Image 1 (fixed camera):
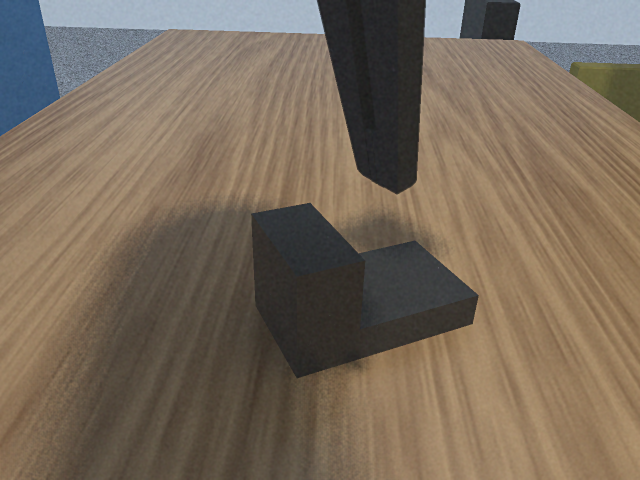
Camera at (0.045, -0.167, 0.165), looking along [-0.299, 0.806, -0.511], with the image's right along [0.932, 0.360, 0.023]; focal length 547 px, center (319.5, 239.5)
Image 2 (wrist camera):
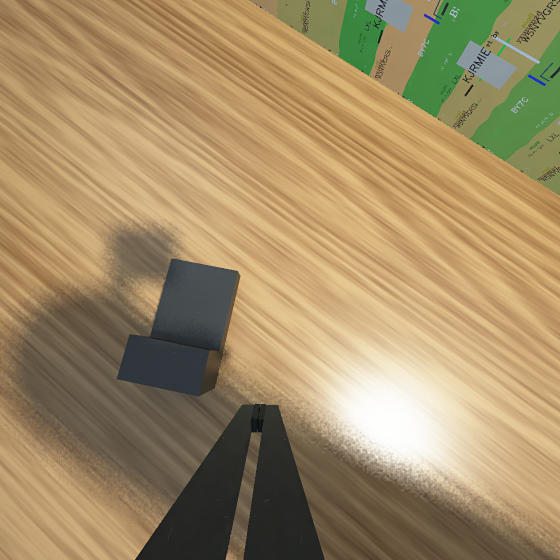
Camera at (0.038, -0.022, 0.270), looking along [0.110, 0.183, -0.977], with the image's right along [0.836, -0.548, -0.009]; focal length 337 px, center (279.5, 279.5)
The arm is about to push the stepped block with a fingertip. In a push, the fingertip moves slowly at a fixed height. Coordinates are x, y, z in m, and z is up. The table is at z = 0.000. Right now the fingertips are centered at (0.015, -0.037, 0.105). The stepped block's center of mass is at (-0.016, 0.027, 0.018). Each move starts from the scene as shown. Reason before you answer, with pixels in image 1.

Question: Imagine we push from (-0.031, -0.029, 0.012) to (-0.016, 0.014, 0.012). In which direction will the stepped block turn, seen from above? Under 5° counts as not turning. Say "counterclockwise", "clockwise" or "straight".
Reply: Center of mass: (341, 289)
Path: (256, 371) to (331, 317)
Looking along the push, its line passes 0.005 m right of the center of mass.
Pushing on the right turns it counterclockwise.
Answer: counterclockwise

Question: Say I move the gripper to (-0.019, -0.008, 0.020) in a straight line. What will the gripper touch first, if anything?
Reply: Path of the gripper's tip: (386, 180) to (306, 330)
Height above the table: 0.105 m to 0.020 m
After 0.068 m, a finger hits the stepped block at (314, 272).
Answer: The stepped block

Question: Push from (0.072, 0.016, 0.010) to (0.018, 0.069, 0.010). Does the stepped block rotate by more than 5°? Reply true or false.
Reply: Center of mass: (341, 289)
Path: (538, 371) to (430, 273)
Looking along the push, its line passes 0.053 m right of the center of mass.
Pushing on the right turns it counterclockwise.
Answer: true

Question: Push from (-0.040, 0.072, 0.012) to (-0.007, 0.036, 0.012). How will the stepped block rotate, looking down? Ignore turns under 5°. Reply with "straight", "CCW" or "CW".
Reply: Center of mass: (341, 289)
Path: (325, 244) to (364, 295)
Looking along the push, its line passes 0.012 m left of the center of mass.
Pushing on the left turns it clockwise.
Answer: CW

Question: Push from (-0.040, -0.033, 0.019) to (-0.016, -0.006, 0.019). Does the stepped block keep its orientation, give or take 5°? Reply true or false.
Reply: Center of mass: (341, 289)
Path: (229, 358) to (315, 332)
Looking along the push, its line passes 0.023 m right of the center of mass.
Pushing on the right turns it counterclockwise.
Answer: false
